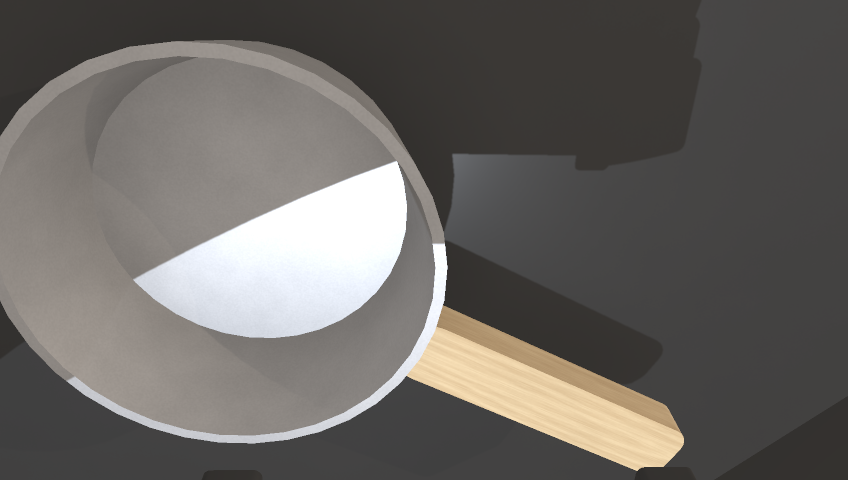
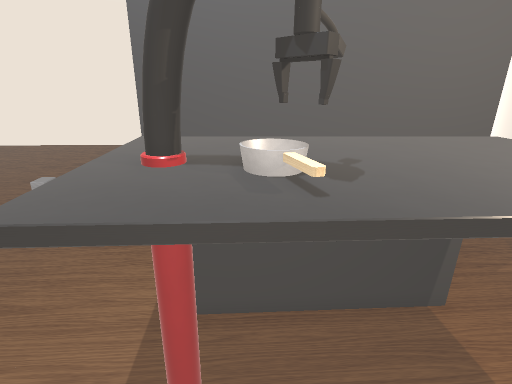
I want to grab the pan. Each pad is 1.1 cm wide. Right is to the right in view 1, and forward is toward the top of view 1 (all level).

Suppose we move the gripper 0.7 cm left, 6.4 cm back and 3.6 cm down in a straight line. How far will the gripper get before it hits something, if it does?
All the way
